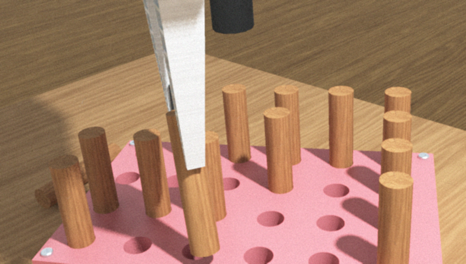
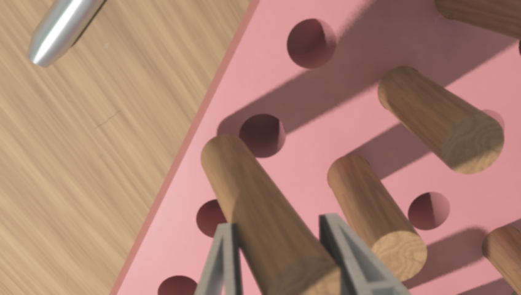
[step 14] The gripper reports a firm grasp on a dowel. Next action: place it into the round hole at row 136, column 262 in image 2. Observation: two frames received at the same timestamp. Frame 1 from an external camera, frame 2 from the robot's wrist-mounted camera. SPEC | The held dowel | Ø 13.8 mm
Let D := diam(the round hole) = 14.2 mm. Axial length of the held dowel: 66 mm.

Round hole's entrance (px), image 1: x=196, y=250
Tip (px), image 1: x=205, y=249
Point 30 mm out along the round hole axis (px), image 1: x=189, y=197
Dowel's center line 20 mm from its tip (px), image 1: x=198, y=209
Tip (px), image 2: x=224, y=157
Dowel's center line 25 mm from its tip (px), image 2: x=246, y=193
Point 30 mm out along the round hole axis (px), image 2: x=273, y=178
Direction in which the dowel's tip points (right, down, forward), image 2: [-0.27, -0.32, 0.91]
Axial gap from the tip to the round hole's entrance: 8 mm
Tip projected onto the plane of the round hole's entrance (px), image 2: x=223, y=146
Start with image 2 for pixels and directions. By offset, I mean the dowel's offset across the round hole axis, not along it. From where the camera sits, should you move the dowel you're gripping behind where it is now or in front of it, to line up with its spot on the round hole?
In front
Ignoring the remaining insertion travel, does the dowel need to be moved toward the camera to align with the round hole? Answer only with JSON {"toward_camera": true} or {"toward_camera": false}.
{"toward_camera": true}
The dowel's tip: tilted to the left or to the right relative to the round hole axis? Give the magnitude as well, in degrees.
11° left
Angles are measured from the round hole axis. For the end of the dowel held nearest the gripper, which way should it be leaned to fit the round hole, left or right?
left
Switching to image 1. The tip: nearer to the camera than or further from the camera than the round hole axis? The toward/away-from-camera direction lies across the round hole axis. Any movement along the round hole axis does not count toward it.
Nearer
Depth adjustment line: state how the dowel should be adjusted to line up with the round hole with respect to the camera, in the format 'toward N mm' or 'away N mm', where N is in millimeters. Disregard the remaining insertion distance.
away 11 mm
